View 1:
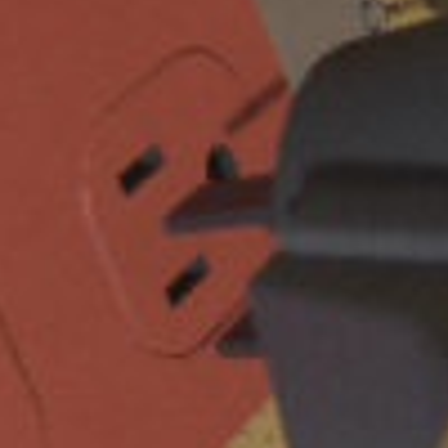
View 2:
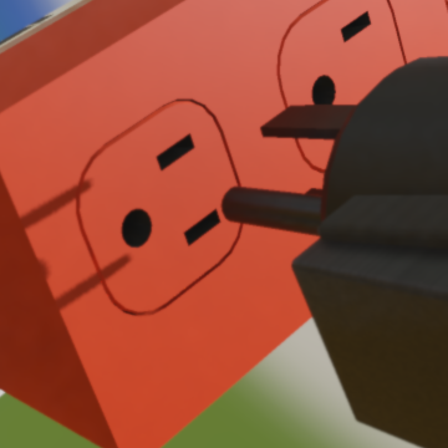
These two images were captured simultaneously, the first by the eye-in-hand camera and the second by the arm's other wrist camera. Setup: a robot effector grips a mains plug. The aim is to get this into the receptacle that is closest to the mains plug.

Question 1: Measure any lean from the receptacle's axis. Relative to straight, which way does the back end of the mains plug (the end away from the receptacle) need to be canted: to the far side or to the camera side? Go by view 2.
Camera side
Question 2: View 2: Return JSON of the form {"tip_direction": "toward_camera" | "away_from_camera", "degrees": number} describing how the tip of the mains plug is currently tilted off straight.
{"tip_direction": "toward_camera", "degrees": 2}
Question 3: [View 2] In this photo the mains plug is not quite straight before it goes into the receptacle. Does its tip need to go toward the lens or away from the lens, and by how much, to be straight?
Away from the lens, 2°
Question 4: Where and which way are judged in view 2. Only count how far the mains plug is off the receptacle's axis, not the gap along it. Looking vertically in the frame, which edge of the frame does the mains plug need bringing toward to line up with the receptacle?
The bottom edge
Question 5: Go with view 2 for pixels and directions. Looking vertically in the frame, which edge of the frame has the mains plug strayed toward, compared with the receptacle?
The top edge
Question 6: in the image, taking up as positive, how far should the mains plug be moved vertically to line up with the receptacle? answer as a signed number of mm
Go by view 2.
-4.7 mm
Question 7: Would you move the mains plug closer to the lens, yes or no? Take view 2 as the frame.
Yes
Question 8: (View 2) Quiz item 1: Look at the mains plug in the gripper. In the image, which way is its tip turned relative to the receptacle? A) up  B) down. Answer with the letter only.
A
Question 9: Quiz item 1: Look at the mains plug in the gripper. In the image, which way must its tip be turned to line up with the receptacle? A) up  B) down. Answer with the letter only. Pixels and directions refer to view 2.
B
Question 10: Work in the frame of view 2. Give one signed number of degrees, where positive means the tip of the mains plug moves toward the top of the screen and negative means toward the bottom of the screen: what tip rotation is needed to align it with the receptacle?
-2
